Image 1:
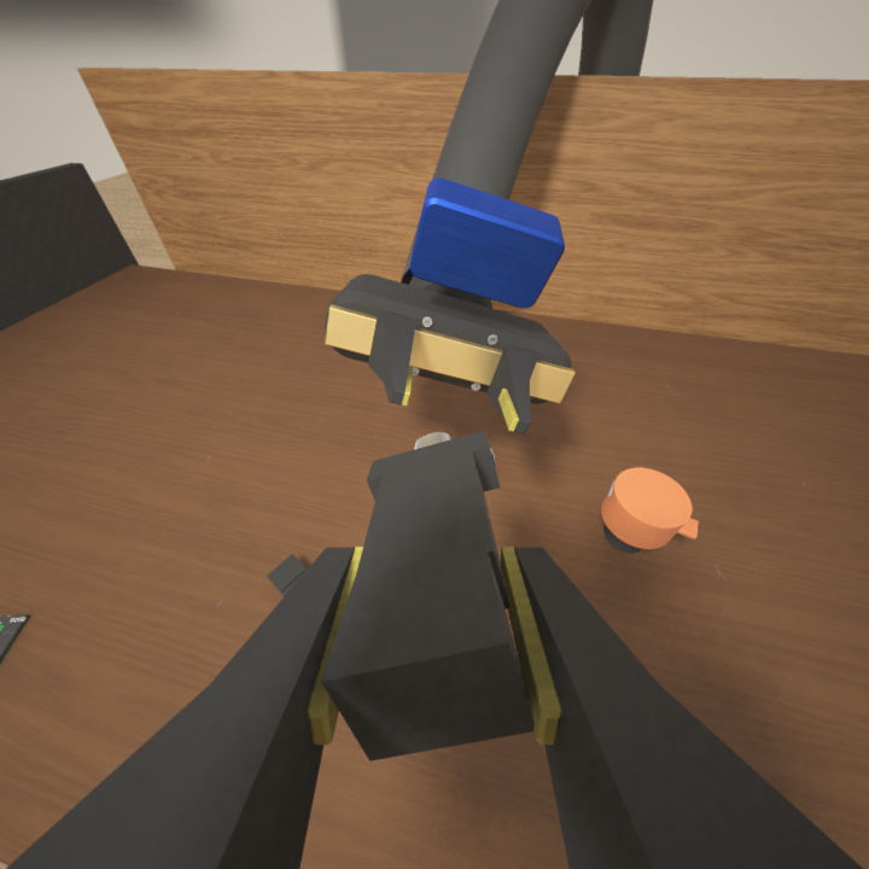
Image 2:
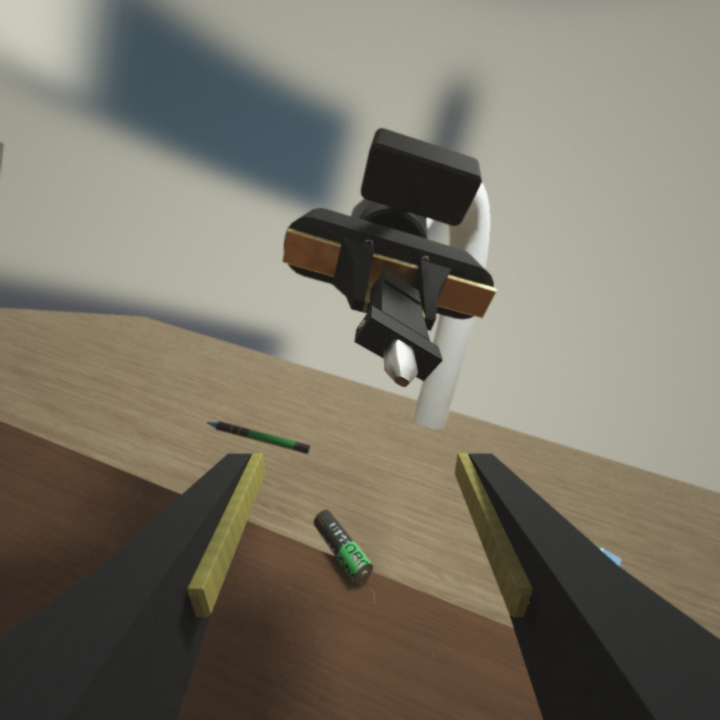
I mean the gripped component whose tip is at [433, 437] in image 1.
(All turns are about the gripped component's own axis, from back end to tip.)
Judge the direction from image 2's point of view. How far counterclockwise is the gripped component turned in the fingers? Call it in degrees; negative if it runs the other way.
-17
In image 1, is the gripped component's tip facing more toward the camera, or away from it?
away
